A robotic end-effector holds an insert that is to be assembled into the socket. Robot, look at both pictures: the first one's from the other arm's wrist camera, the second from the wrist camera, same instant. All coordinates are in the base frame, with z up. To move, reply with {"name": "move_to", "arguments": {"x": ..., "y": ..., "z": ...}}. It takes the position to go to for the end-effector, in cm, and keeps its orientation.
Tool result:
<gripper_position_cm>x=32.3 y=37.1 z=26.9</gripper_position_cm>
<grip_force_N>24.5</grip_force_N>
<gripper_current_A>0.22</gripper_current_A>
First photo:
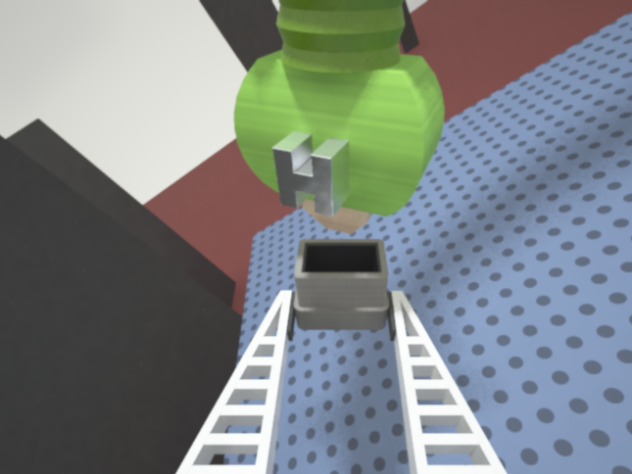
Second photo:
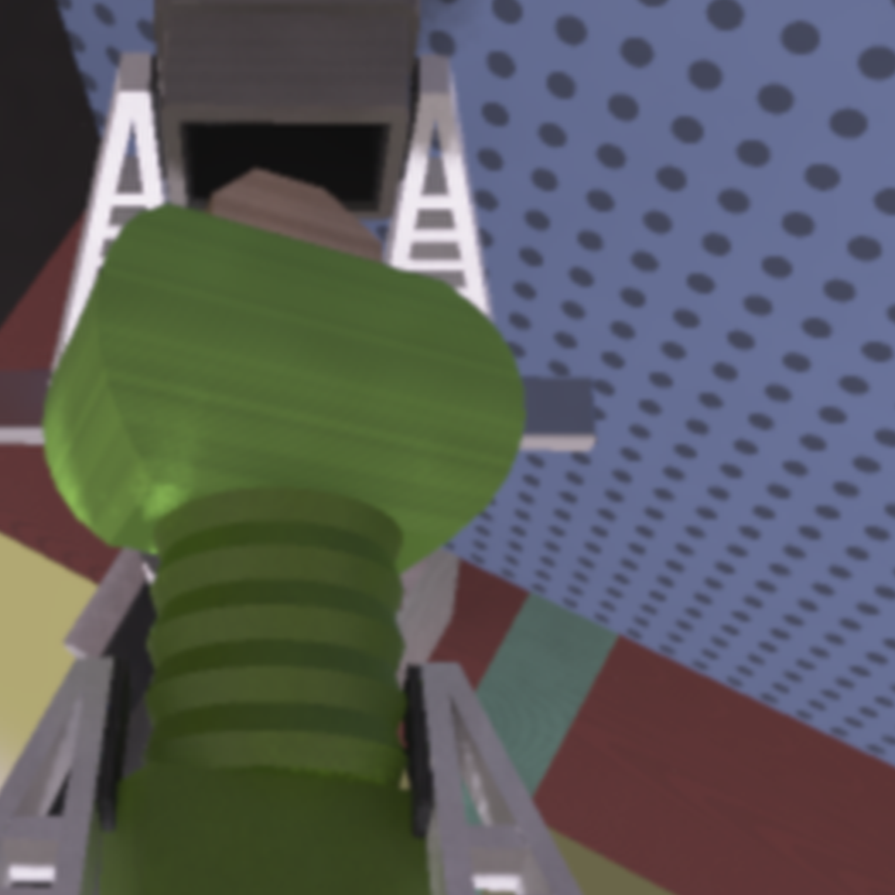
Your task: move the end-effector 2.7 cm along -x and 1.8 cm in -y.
{"name": "move_to", "arguments": {"x": 29.6, "y": 35.3, "z": 26.9}}

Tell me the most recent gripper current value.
0.22 A
